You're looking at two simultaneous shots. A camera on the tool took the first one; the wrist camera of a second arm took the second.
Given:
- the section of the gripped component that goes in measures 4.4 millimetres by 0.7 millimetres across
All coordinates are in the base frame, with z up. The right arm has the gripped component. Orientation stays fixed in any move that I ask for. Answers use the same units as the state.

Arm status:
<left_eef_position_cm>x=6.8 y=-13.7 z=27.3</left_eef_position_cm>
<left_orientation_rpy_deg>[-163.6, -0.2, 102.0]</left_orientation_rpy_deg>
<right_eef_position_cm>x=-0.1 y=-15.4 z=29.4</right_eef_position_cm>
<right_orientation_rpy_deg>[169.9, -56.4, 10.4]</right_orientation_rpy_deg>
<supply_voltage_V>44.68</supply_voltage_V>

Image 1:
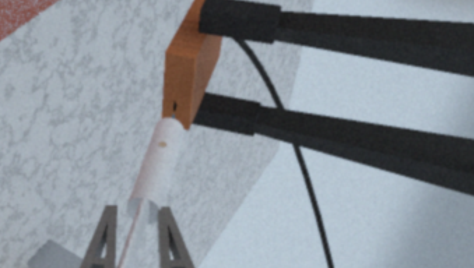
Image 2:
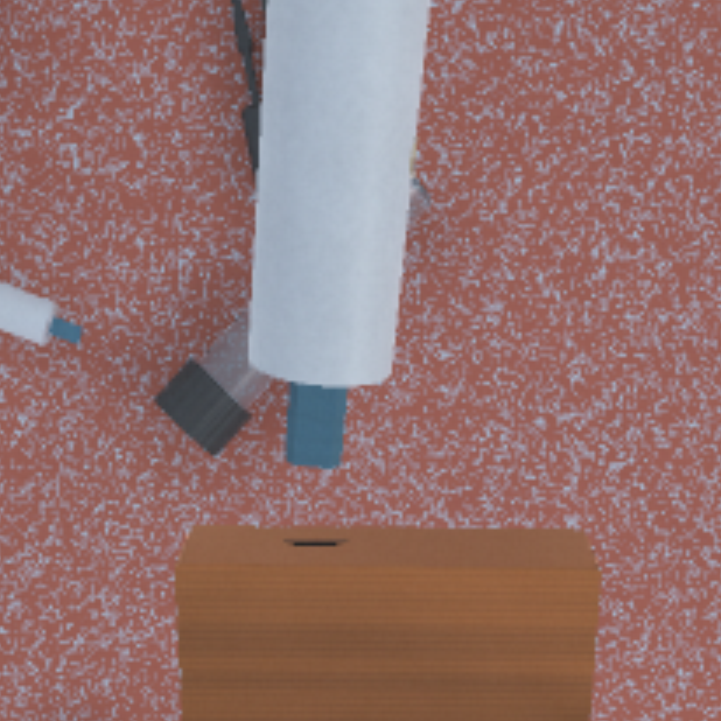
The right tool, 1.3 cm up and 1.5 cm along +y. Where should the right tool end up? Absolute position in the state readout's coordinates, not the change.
x=-0.1 y=-13.9 z=30.7
